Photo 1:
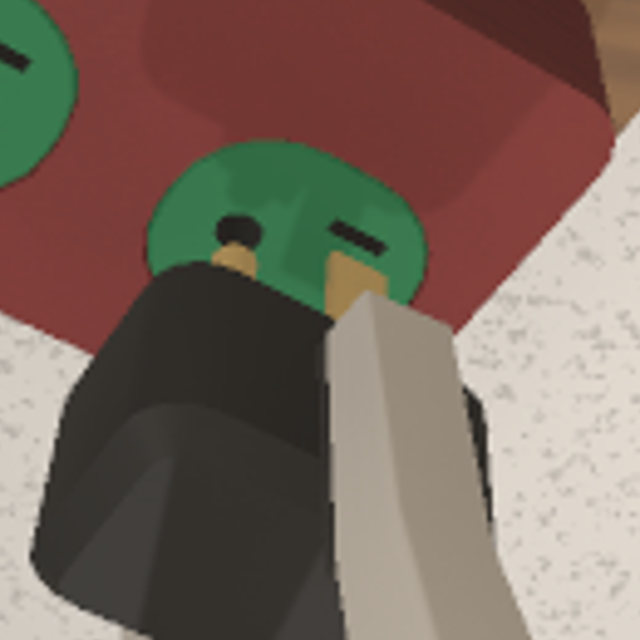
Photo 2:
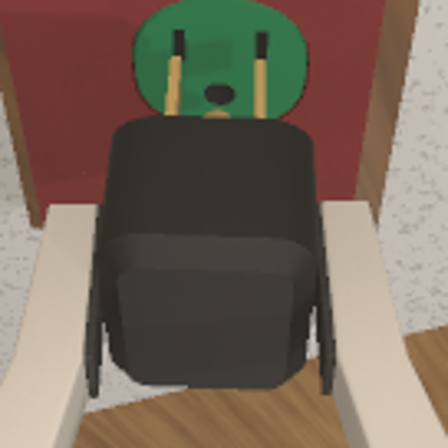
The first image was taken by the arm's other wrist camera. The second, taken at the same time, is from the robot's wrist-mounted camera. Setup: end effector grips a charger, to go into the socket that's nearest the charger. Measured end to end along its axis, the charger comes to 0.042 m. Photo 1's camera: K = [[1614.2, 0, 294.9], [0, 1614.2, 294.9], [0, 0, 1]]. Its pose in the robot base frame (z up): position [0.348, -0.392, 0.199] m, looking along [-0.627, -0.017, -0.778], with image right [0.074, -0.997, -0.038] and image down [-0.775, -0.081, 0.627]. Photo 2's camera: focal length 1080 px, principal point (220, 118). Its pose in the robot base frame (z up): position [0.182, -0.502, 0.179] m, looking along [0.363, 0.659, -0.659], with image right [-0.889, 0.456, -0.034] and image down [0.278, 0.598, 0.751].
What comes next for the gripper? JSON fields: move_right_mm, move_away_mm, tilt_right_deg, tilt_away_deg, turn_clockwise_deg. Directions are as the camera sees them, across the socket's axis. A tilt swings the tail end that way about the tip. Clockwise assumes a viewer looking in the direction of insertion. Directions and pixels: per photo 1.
{"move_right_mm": 0.1, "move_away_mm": 0.2, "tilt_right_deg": 0, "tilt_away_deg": 0, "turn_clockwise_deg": 0}
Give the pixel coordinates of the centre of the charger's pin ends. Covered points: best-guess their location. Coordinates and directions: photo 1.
(283, 284)
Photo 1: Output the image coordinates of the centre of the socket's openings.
(286, 256)
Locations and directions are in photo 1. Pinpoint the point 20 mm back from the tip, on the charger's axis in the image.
(273, 413)
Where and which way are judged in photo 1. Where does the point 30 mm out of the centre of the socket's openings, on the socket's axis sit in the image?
(272, 452)
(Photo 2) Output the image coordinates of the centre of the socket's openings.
(220, 69)
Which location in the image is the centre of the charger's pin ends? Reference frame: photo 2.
(218, 93)
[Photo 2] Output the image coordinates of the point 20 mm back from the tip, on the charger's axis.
(213, 196)
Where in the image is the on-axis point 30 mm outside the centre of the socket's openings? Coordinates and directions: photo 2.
(212, 223)
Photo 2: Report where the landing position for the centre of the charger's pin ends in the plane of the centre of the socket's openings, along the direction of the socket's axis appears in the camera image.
(219, 70)
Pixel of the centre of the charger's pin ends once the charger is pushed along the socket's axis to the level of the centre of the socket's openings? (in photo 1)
(285, 255)
